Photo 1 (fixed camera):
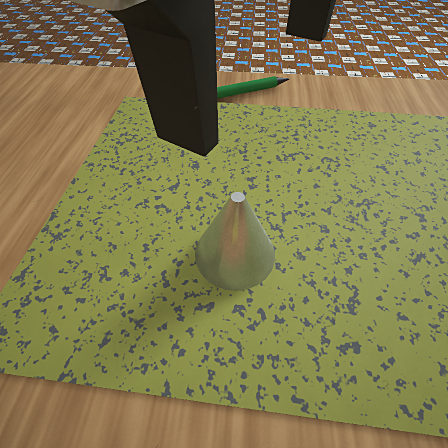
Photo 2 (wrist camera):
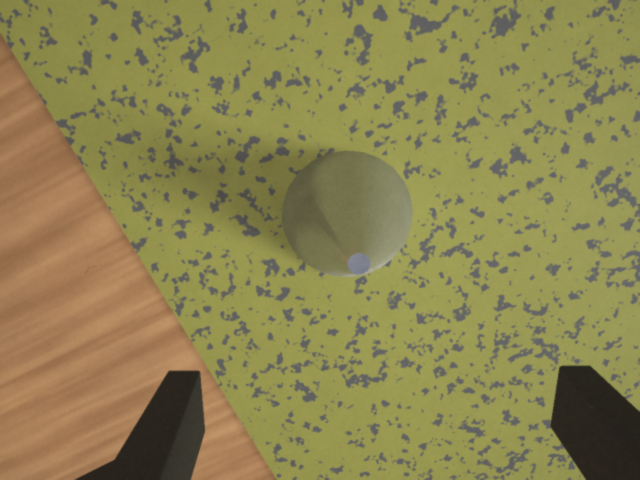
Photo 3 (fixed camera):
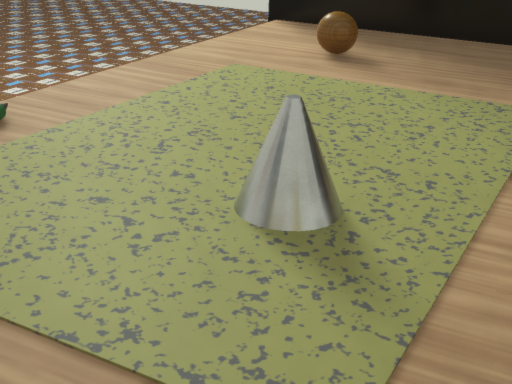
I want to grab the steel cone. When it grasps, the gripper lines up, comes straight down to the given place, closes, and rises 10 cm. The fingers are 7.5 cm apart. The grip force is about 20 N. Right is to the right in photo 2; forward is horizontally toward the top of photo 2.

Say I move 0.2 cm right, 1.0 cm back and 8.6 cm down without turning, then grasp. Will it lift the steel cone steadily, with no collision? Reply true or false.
false

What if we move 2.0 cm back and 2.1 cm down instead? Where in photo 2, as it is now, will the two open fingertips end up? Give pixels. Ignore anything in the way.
[223, 419] and [509, 415]

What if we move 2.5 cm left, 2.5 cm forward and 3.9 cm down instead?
[130, 233] and [412, 231]
